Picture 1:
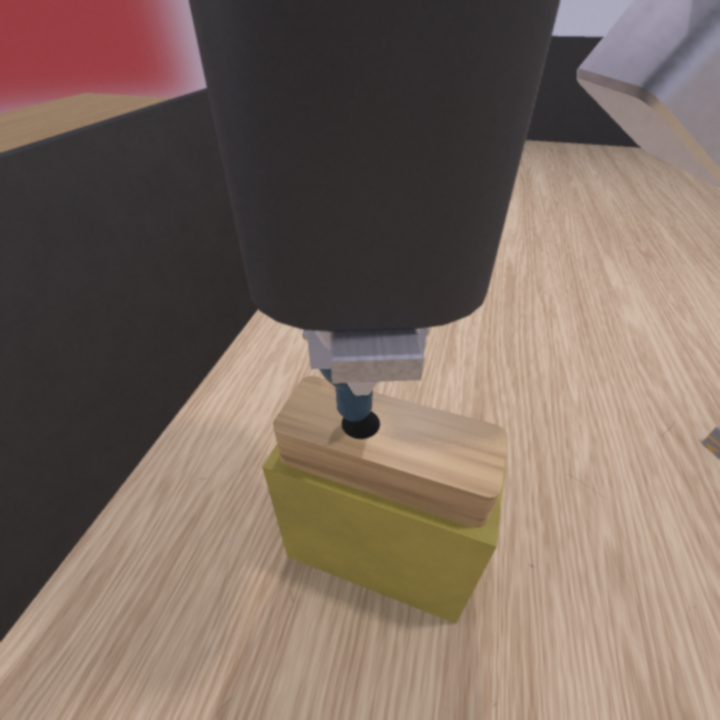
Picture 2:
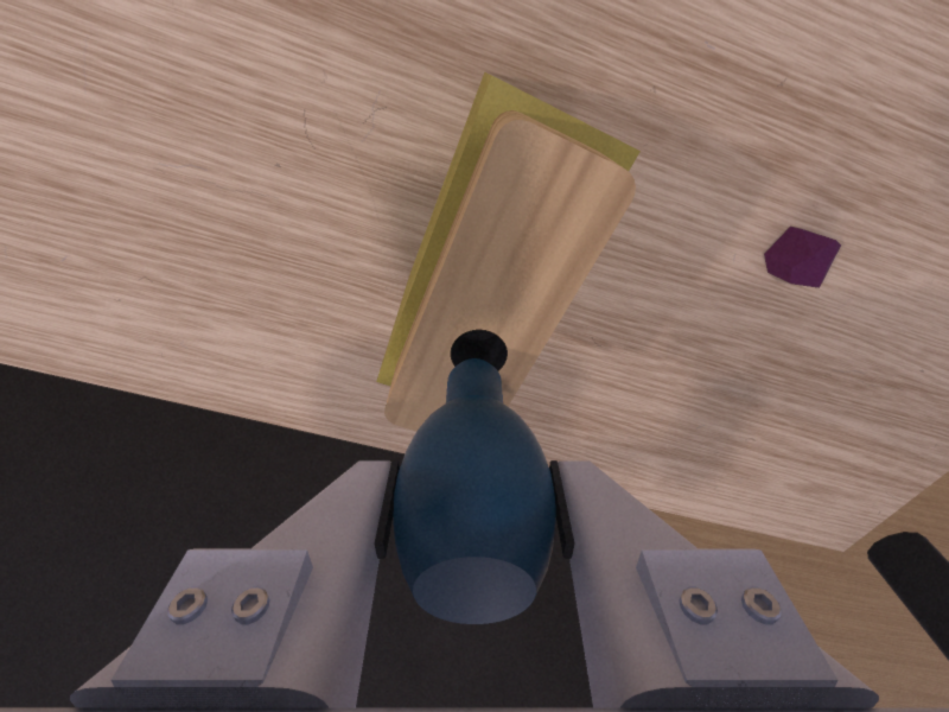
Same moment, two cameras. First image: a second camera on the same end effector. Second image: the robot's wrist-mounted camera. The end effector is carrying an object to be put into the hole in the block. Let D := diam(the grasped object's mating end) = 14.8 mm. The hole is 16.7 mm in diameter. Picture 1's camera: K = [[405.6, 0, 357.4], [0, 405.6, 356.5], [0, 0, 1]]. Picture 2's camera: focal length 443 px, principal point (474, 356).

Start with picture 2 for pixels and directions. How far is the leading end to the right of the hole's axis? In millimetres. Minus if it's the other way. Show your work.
Leading end at (474, 375), hole at (478, 354)
Gap along the axis ≈ 6.9 mm
Pushed straight in, it lands at (474, 361)
Its miss has a component of 4.5 px to the left
Scale that way ≈ 3.43 px/mm
Offset = 4.5 / 3.43 = 1.3 mm
Final answer: -1.3

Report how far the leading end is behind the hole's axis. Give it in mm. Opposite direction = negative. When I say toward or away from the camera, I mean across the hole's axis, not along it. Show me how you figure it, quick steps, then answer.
Picture 2: leading end at (474, 375), hole at (478, 354)
Picture 1: leading end at (354, 410), hole at (360, 423)
Let g be the gap along the axis, d the offset away from picture 2's camera, and s the offset to the right in picture 2
s ≈ -1.3 mm
In picture 2 it looks 5.9 mm out along the axis: 0.54 g + 0.84 d + 0.01 s = 5.9
In picture 1 it looks 5.2 mm out along the axis: 0.63 g - 0.06 d - 0.78 s = 5.2
Solving: g = 6.9 mm, d = 2.6 mm
Final answer: 2.6

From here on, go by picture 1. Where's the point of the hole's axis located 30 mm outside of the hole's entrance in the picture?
(361, 372)

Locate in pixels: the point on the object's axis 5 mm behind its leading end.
(354, 402)

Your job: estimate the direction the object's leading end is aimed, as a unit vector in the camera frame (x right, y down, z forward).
[0.00, 0.75, 0.67]

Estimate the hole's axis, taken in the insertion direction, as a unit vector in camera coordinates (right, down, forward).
[0.00, 0.75, 0.67]

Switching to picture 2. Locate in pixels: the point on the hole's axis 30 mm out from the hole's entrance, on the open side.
(480, 424)

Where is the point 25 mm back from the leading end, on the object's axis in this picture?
(474, 438)

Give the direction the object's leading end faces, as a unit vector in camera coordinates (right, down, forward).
[0.00, -0.55, 0.84]

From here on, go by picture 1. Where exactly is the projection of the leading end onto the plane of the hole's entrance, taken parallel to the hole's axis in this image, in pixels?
(354, 421)
